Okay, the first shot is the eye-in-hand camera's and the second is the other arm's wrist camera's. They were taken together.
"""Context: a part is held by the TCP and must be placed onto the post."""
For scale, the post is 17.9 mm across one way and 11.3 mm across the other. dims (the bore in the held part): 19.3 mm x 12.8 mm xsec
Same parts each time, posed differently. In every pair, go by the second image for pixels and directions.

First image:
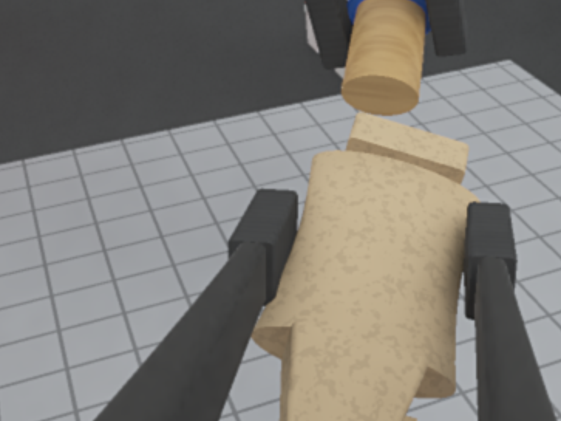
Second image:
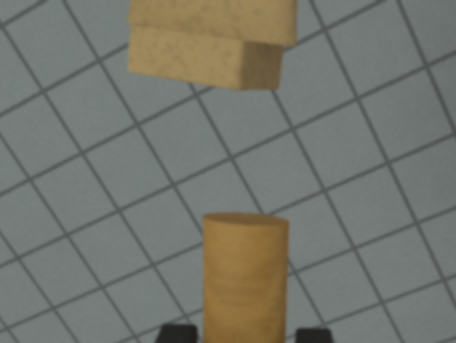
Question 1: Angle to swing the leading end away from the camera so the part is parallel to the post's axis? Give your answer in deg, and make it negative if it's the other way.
-1
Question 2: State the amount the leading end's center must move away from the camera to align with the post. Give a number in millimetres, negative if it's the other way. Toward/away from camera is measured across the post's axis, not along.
2.2
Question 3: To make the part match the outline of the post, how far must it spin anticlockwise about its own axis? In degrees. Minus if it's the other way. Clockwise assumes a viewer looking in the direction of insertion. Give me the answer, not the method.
9
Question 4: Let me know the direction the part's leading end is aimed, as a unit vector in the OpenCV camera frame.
[-0.12, 0.94, 0.33]
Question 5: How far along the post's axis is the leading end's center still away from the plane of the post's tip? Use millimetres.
26.4 mm

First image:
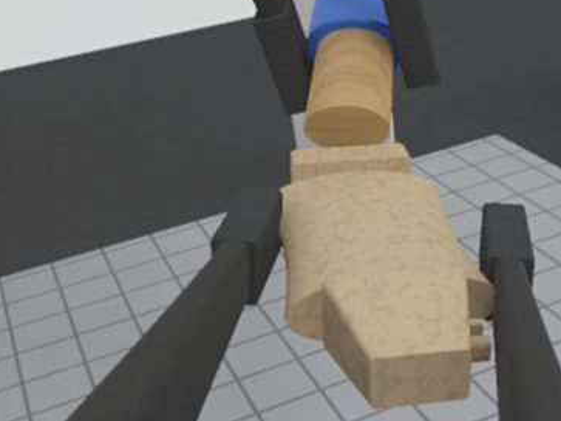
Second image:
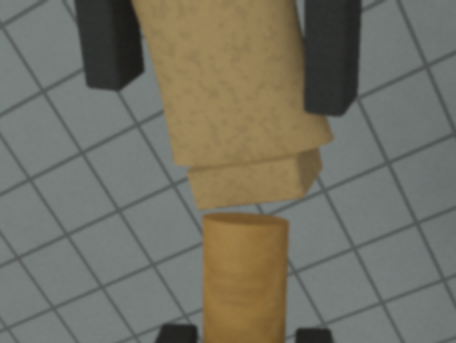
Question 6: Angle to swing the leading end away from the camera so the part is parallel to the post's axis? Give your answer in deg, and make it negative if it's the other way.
-9
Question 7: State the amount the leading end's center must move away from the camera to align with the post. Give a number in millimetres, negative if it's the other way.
-10.5
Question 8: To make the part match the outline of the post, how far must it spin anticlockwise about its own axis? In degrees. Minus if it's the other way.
0
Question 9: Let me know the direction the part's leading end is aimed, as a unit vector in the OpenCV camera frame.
[0.22, 0.86, 0.47]
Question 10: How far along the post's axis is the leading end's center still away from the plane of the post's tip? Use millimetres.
4.2 mm

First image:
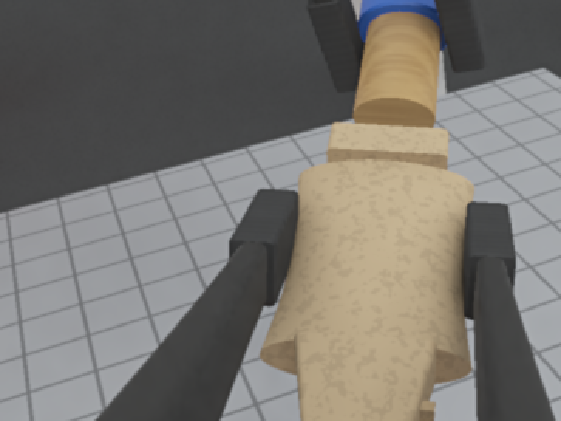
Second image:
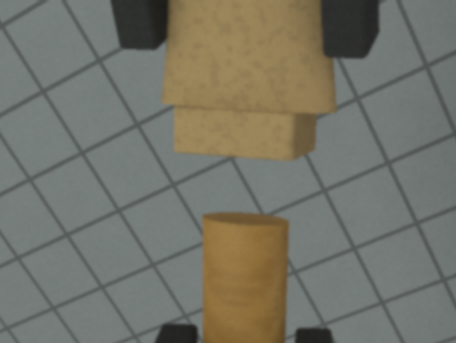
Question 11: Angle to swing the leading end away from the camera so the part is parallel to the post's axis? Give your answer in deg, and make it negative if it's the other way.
0
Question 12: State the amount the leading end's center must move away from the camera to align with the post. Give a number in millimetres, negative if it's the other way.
0.0
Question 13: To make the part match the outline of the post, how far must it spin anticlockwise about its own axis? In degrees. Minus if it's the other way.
0
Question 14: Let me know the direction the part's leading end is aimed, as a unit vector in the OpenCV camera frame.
[-0.03, 0.95, 0.32]
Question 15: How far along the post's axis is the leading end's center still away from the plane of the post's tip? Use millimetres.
13.2 mm
